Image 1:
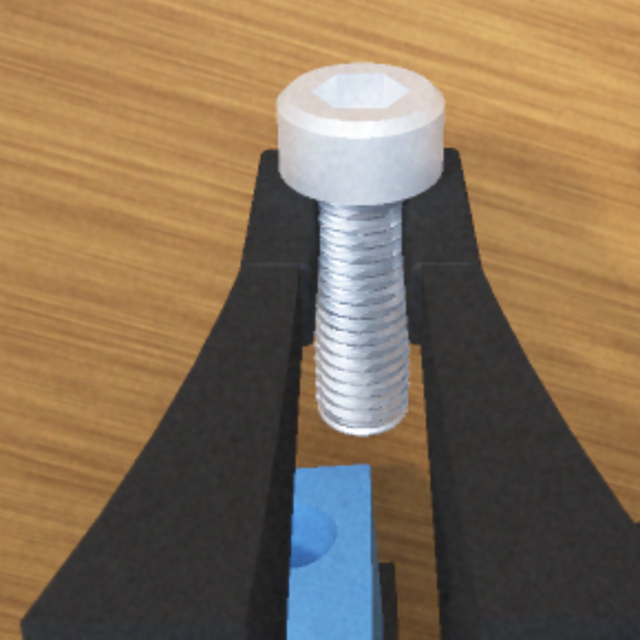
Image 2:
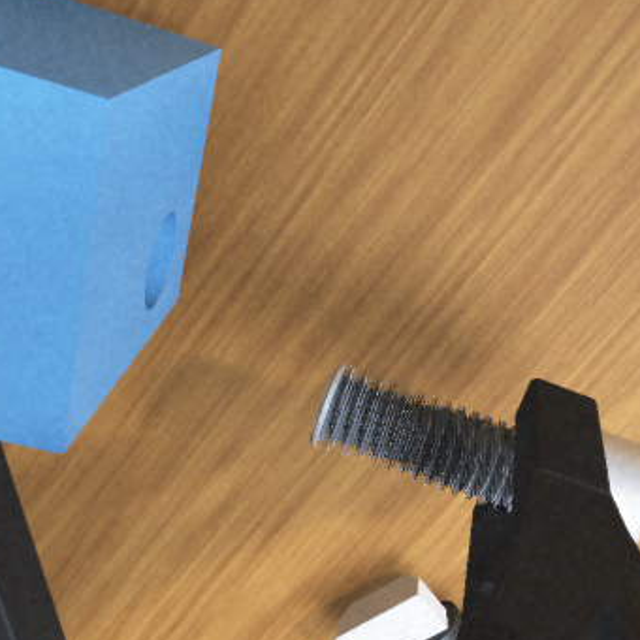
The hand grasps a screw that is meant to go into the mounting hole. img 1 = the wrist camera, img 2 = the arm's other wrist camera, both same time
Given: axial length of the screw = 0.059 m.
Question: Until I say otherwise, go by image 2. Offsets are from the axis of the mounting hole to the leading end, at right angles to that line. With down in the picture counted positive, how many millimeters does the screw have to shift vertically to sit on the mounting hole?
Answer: -16.5 mm

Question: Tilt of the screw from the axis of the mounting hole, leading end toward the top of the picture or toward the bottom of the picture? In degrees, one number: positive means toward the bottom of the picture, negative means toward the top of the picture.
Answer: -5.8

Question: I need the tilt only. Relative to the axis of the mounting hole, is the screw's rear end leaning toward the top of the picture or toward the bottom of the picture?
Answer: Down

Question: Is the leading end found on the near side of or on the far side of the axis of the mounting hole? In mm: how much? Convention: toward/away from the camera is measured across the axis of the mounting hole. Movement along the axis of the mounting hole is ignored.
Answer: Far side, 1.2 mm

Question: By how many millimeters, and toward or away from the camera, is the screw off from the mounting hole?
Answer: 1.2 mm away from the camera.

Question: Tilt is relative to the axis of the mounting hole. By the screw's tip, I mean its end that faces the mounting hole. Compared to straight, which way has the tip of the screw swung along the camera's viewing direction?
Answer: Away from the camera

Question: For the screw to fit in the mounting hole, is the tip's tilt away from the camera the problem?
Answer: Yes
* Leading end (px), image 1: (362, 405)
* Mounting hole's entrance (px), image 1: (291, 535)
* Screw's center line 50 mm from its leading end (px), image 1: (360, 142)
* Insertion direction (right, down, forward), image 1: [0.07, 0.94, 0.33]
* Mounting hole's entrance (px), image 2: (161, 261)
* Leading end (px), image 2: (324, 403)
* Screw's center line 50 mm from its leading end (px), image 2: (587, 496)
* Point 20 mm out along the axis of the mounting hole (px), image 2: (283, 293)
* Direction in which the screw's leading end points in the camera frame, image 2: [-0.93, -0.34, -0.16]
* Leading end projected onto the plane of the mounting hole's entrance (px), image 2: (137, 357)
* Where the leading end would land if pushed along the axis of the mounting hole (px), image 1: (375, 553)

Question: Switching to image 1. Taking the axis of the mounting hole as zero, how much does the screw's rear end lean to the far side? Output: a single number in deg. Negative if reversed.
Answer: -6.0

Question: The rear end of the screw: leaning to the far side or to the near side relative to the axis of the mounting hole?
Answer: Near side

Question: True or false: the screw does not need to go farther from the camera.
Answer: False

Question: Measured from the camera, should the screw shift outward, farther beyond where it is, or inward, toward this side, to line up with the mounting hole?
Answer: Outward
